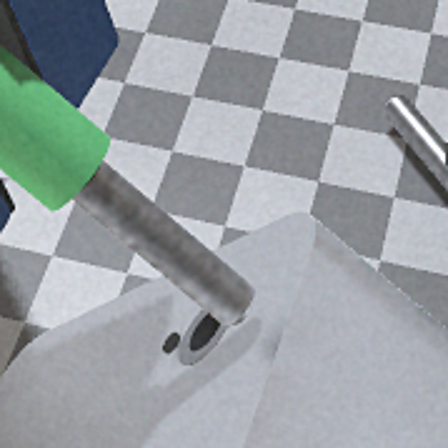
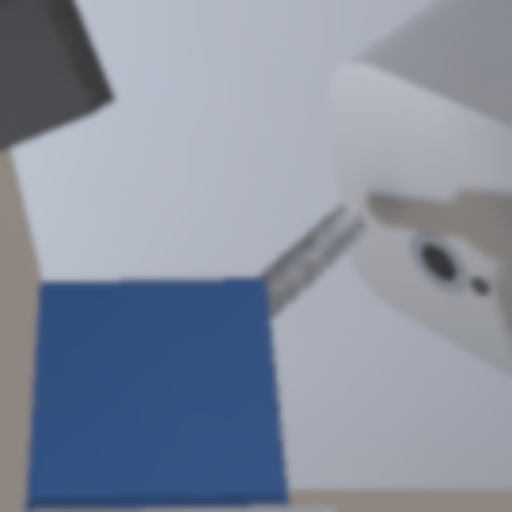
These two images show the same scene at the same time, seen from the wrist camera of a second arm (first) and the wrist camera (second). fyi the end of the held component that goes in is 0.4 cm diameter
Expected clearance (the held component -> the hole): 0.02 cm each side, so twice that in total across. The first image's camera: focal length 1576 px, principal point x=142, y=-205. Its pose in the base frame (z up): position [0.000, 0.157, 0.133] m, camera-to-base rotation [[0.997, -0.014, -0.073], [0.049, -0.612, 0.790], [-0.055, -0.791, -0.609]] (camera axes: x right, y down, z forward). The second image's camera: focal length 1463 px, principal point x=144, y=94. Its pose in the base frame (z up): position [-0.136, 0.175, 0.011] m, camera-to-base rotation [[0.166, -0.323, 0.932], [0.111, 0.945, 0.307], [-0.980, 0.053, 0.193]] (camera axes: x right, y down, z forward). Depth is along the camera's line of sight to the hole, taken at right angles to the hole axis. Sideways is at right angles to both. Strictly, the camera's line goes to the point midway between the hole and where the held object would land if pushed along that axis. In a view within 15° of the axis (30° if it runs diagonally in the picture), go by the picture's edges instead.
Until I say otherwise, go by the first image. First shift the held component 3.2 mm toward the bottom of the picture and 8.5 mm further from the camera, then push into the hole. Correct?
Not yet. Tilt the held component's back end 2.4° nearer to the camera, pivoting on its tip. Then make that move, and guide it straight in.
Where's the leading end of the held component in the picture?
x=243, y=310
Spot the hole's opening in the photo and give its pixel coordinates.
x=206, y=330
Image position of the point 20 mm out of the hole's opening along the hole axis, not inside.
x=33, y=189
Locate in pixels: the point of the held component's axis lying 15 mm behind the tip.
x=107, y=196
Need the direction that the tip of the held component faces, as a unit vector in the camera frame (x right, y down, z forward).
[0.75, 0.66, 0.12]
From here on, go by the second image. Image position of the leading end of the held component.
x=354, y=218
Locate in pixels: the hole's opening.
x=439, y=262
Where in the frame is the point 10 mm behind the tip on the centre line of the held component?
x=287, y=277
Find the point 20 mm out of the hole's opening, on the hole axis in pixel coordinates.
x=296, y=383
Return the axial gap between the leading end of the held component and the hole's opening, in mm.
2.0
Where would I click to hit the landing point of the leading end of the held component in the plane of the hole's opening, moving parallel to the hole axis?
x=367, y=208
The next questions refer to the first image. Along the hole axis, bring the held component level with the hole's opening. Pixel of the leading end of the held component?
x=261, y=324
